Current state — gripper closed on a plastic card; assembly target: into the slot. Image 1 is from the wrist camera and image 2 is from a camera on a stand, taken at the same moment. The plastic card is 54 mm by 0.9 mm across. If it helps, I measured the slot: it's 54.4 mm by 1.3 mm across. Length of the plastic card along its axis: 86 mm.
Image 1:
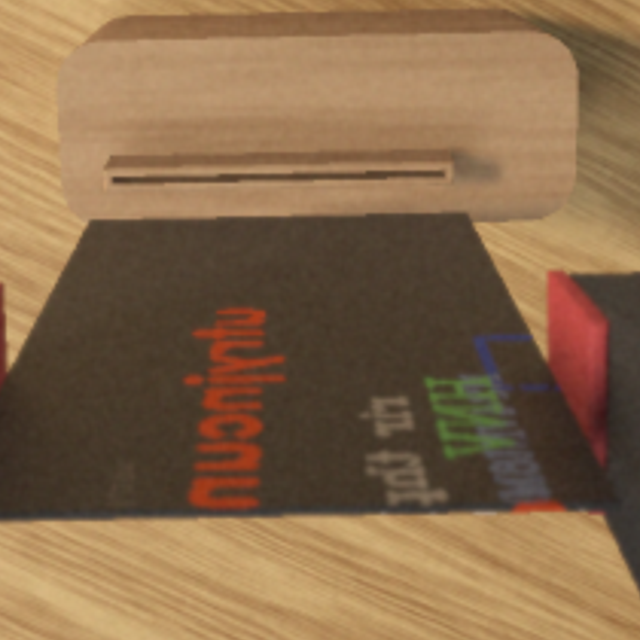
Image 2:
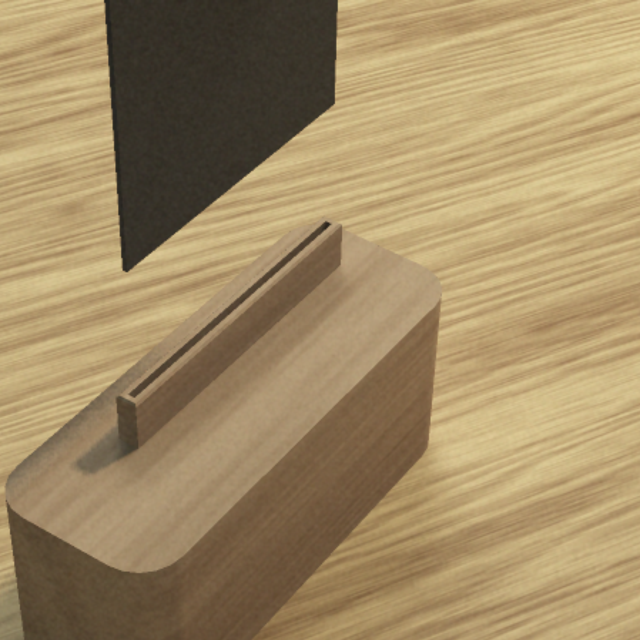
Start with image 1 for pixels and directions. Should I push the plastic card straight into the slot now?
Yes. It's lined up and straight, so guide it straight in.
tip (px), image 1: (278, 218)
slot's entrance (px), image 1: (278, 177)
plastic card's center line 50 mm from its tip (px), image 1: (277, 345)
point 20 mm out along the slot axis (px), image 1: (278, 208)
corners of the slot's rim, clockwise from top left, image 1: (117, 176), (440, 169), (440, 177), (117, 184)
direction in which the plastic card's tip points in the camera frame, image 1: [0.00, -0.20, 0.98]
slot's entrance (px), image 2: (235, 304)
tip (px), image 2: (234, 183)
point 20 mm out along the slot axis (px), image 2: (234, 210)
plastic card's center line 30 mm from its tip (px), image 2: (232, 20)
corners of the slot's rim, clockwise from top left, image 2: (131, 390), (322, 223), (328, 226), (138, 394)
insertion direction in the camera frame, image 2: [-0.08, 0.72, 0.69]
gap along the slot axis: 25.3 mm
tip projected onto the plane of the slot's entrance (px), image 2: (235, 304)
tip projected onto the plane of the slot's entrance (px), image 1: (278, 177)
